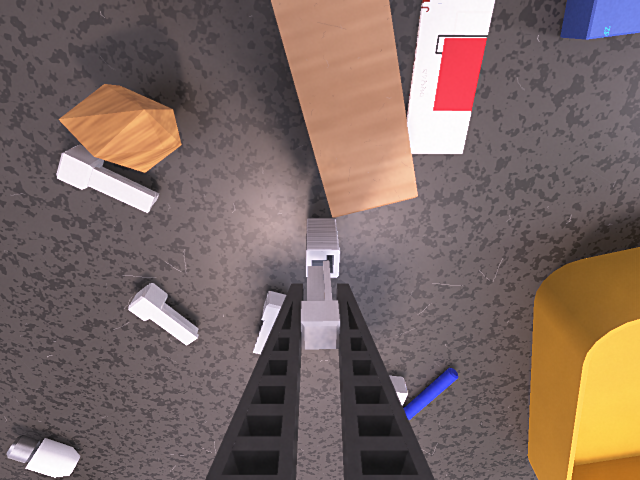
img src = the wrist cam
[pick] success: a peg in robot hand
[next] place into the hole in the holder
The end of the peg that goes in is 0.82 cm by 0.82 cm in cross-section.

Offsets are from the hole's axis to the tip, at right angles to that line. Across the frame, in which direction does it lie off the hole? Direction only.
left
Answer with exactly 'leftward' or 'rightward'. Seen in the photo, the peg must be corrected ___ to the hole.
rightward
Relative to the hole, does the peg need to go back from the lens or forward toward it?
Back from the lens, 1.8 mm.
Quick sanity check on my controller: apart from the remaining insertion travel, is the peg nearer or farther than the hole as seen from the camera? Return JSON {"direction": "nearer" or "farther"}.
{"direction": "nearer"}
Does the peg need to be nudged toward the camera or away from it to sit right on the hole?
Away from it
